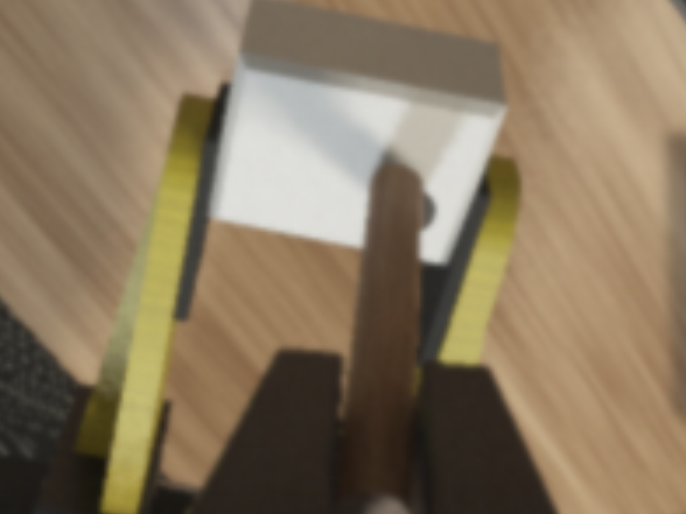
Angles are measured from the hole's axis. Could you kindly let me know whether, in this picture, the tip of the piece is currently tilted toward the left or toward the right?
The tip is tilted toward the right.
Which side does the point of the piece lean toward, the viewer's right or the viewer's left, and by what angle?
The viewer's right, 2°
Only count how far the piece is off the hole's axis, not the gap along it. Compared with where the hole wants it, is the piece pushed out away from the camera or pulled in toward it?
Pulled in
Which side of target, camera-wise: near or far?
Near.
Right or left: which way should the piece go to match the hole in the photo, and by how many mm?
Right, 1 mm
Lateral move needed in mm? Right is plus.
1 mm
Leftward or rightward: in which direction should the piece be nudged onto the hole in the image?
Rightward
